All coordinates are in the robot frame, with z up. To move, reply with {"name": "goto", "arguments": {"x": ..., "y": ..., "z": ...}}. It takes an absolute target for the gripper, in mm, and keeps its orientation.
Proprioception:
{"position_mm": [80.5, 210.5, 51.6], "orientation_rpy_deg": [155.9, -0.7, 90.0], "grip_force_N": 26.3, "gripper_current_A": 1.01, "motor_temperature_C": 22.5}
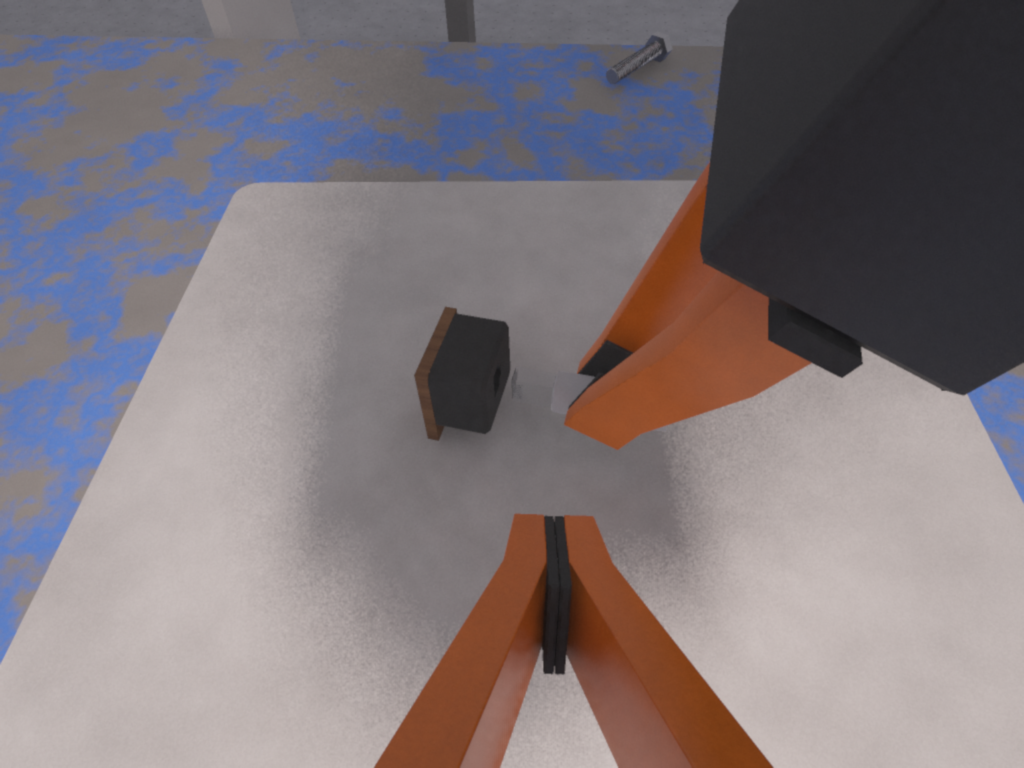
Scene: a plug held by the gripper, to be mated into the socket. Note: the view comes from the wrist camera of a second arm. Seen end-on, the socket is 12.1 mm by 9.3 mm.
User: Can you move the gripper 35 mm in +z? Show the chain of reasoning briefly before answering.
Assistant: Now at [80.5, 210.5, 51.6]
Move by [0.0, 0.0, 35.0]
x: 80.5 + 0.0 = 80.5
y: 210.5 + 0.0 = 210.5
z: 51.6 + 35.0 = 86.6
=> {"name": "goto", "arguments": {"x": 80.5, "y": 210.5, "z": 86.6}}
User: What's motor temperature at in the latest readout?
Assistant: 22.5 C
